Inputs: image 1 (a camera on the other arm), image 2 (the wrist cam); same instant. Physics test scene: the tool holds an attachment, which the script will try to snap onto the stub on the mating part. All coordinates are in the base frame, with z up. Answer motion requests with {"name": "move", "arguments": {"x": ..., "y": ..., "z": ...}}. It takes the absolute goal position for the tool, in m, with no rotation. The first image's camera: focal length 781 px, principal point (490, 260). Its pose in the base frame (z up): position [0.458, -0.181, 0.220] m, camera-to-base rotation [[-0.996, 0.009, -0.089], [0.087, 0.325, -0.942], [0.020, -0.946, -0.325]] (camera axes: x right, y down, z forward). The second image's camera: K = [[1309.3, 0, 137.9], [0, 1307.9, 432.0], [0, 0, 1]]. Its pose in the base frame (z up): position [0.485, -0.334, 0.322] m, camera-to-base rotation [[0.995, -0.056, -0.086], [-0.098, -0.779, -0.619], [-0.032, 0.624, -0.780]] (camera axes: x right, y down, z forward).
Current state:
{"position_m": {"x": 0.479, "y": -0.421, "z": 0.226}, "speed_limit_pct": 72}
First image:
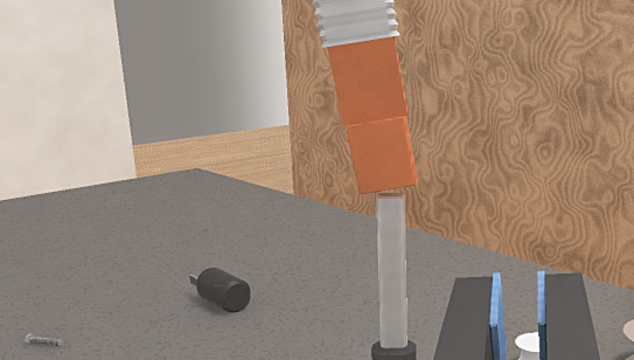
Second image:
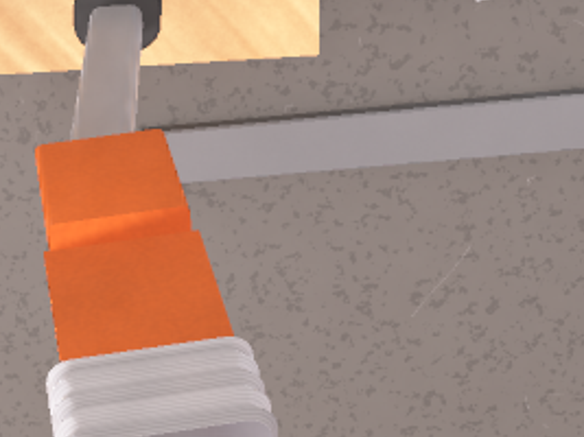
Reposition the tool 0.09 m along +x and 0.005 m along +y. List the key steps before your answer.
Now at {"x": 0.479, "y": -0.421, "z": 0.226}
Move by {"x": 0.090, "y": 0.005, "z": 0.000}
x: 0.479 + 0.090 = 0.569
y: -0.421 + 0.005 = -0.416
z: 0.226 + 0.000 = 0.226
Answer: {"name": "move", "arguments": {"x": 0.569, "y": -0.416, "z": 0.226}}
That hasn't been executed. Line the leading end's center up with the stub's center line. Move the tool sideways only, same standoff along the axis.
{"name": "move", "arguments": {"x": 0.479, "y": -0.419, "z": 0.226}}
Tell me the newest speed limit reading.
72%
